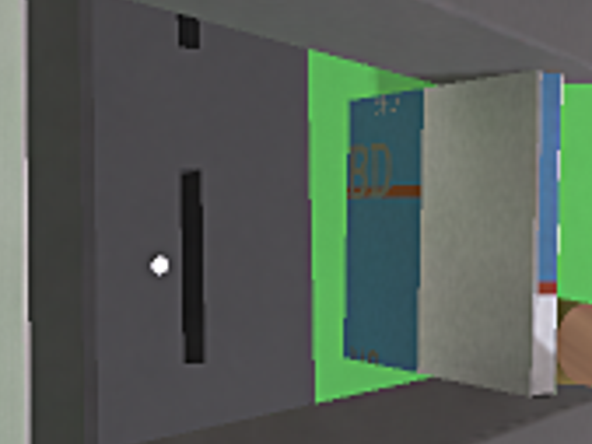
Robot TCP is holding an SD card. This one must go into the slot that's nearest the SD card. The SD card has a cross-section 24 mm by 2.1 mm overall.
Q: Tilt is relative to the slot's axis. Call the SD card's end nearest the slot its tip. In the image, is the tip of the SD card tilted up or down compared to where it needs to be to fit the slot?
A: up

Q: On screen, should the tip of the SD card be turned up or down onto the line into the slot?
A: down

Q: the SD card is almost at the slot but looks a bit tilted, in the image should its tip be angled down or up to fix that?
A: its tip should be angled down.

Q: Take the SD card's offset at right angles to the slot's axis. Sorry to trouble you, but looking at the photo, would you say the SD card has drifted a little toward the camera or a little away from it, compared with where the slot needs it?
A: toward

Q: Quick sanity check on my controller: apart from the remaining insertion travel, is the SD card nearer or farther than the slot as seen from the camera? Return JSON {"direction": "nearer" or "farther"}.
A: {"direction": "nearer"}

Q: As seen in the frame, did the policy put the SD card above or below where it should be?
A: Above

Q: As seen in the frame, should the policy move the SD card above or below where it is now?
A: Below

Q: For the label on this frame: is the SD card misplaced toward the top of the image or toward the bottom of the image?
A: Top
